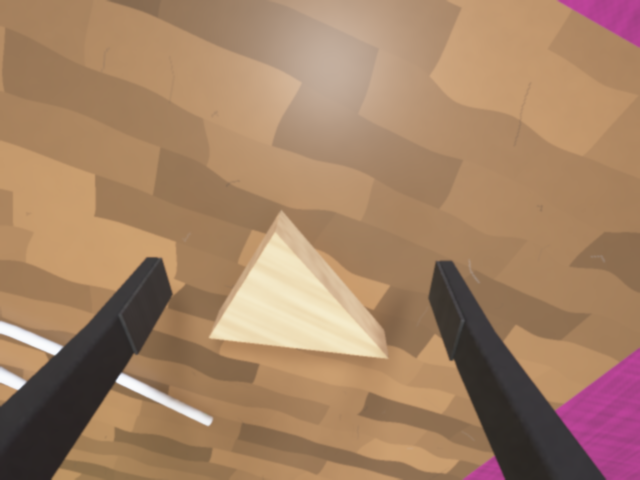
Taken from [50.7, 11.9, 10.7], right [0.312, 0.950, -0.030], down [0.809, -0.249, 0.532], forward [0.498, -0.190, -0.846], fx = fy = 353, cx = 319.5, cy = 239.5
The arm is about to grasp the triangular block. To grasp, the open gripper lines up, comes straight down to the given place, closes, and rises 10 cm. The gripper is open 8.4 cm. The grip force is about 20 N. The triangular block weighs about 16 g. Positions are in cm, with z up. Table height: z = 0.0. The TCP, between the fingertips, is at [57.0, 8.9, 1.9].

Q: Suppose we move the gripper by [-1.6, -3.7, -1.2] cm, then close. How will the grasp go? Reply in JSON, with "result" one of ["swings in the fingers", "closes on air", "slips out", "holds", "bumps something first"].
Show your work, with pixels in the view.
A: Open fingertips: [63, 244] and [305, 247]
Their height above the table: 0.7 cm
Way in: a finger hits the triangular block at [304, 264].
Answer: {"result": "bumps something first"}

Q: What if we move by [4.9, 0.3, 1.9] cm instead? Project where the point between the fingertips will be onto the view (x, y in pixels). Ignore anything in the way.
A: [351, 419]

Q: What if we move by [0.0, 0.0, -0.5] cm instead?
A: [300, 268]

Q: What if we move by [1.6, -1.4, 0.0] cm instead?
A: [277, 322]

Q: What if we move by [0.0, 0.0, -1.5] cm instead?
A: [301, 252]

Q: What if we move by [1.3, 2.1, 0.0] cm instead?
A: [371, 294]

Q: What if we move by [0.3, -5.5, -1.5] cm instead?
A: [172, 291]

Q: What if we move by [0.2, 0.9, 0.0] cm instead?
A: [326, 277]

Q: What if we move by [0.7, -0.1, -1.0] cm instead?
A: [305, 274]
